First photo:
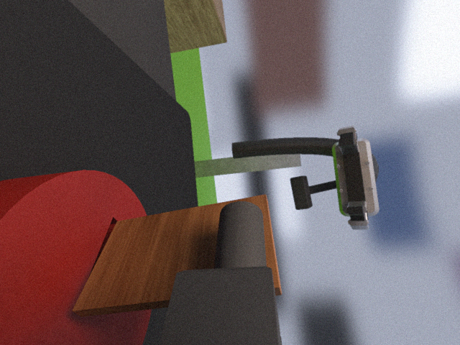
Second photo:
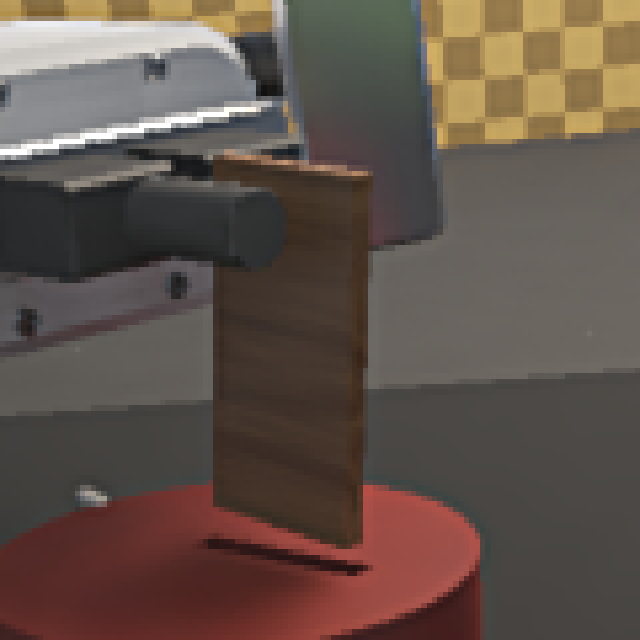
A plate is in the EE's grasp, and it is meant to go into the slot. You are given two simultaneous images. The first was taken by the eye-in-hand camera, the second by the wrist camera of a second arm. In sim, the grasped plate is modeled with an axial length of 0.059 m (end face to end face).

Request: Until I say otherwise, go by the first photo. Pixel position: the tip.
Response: (101, 262)
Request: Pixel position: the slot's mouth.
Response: (100, 261)
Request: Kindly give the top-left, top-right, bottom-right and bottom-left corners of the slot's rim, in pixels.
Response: (113, 216), (119, 223), (84, 316), (74, 313)
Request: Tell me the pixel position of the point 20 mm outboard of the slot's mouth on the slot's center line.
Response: (152, 258)
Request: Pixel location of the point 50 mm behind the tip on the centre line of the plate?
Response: (243, 240)
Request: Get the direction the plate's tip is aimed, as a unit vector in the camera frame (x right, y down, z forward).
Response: [-0.97, 0.20, 0.17]
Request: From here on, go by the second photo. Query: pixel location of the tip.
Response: (284, 525)
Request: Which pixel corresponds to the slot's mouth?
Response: (281, 555)
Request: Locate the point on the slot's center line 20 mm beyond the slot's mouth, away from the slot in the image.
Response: (272, 439)
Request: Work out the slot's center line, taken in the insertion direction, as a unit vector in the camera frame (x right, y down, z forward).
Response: [0.07, 0.91, 0.41]
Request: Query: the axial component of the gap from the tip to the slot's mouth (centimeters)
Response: 0.4 cm
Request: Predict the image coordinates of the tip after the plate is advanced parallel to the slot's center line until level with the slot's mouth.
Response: (286, 546)
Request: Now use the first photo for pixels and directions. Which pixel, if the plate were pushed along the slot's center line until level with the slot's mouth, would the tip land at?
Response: (91, 262)
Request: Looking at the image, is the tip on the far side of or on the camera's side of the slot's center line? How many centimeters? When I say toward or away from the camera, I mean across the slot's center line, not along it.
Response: Camera's side, 0.4 cm
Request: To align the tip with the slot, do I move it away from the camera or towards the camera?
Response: Away
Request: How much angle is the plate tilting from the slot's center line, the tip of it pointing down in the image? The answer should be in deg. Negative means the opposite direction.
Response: 4.4
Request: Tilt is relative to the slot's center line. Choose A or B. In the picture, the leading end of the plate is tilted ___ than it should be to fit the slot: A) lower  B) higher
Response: A
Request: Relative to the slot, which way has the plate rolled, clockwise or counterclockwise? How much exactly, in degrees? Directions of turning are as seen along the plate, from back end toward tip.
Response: Clockwise, 9.8 degrees
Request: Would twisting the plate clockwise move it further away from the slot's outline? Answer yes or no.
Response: Yes
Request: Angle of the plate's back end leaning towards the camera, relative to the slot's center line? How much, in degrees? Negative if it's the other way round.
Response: 2.9
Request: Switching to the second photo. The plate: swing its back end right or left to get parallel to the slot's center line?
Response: Left
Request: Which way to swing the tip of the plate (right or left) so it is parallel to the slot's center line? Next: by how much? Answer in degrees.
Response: Right, 5.0 degrees
